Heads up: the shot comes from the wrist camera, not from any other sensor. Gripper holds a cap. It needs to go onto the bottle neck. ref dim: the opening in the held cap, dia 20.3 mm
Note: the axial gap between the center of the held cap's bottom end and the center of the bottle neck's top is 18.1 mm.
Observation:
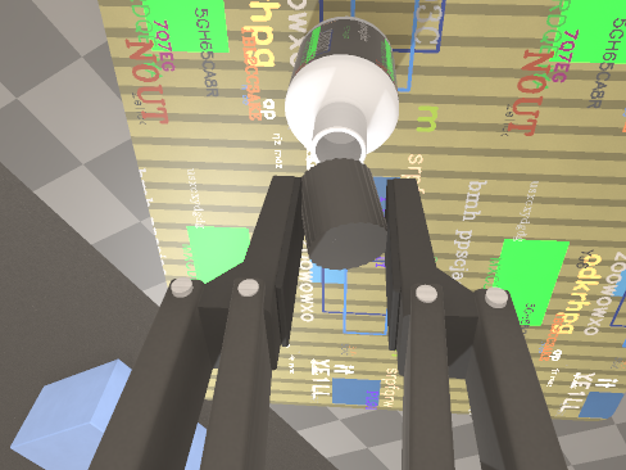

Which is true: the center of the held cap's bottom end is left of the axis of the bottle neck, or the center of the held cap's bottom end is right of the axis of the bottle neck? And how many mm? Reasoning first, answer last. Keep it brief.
Leading end at [335, 183], bottle neck at [338, 151]
Gap along the axis ≈ 18.1 mm
Pushed straight on, it lands at [337, 151]
Its miss has a component of 0.6 px left
Scale that way ≈ 2.89 px/mm
Offset = 0.6 / 2.89 = 0.2 mm
Final answer: 0.2 mm left
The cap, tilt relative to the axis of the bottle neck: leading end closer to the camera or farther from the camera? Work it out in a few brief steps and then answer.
Leading end at [335, 183]
20 mm back along its center line: [347, 236]
If it were straight, that would be at [331, 227]
The difference has a component of 10.8 px farther from the camera
At about 2.59 px/mm, that's 10.8 / 2.59 = 4.2 mm
Its rear end leans asin(4.2 / 20) = 12° that way, so its leading end points closer to the camera
Final answer: closer
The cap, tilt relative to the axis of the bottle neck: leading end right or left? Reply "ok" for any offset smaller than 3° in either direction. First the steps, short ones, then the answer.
Leading end at [335, 183]
20 mm back along its center line: [347, 236]
If it were straight, that would be at [331, 227]
The difference has a component of 16.3 px right
At about 3.49 px/mm, that's 16.3 / 3.49 = 4.7 mm
Its rear end leans asin(4.7 / 20) = 14° that way, so its leading end points left
Final answer: left
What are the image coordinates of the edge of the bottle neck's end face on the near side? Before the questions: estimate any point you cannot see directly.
[340, 127]
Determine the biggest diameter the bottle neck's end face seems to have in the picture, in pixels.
56
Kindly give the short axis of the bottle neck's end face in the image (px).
46
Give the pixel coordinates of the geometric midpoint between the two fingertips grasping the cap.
[344, 206]
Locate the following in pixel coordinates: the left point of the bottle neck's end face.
[310, 148]
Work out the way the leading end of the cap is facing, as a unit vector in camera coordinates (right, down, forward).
[-0.17, -0.70, 0.69]
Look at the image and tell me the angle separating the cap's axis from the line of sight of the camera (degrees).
52
